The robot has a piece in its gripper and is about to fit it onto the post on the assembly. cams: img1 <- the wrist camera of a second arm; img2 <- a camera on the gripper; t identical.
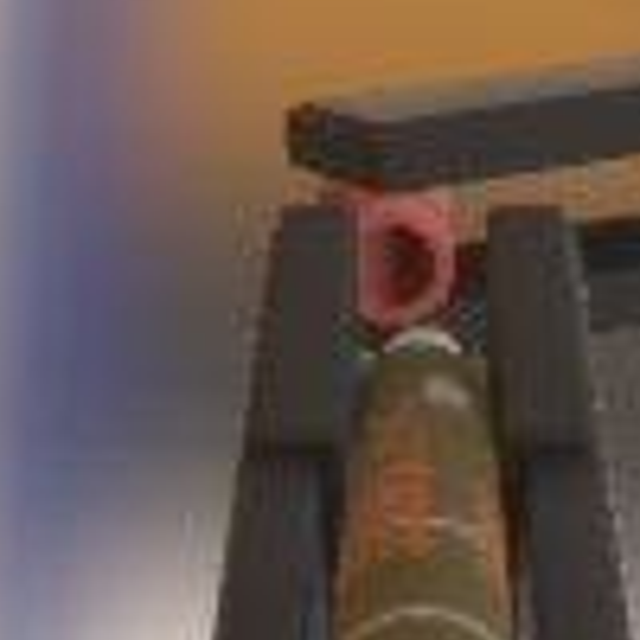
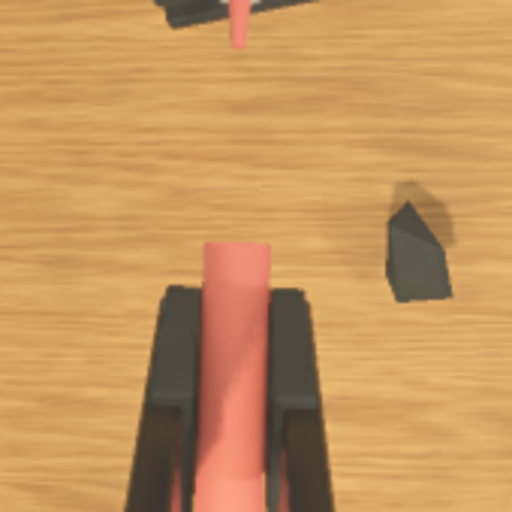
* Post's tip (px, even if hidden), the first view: (422, 346)
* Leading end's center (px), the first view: (393, 266)
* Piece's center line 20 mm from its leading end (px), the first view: (394, 223)
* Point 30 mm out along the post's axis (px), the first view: (422, 263)
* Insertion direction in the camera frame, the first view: [0.00, 0.18, -0.98]
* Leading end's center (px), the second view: (237, 243)
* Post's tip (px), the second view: (238, 48)
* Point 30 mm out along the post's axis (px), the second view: (232, 264)
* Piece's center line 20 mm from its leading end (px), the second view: (232, 387)
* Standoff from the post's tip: 27.1 mm
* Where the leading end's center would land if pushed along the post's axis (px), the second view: (242, 51)
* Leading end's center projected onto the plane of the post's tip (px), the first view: (389, 342)
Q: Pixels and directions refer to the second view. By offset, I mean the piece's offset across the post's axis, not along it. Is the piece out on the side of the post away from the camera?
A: Yes
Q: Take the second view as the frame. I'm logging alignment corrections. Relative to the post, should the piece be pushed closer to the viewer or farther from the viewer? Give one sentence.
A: It should be pushed closer to the viewer.
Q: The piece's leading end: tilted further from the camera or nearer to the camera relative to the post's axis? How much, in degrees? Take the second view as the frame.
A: 0 degrees
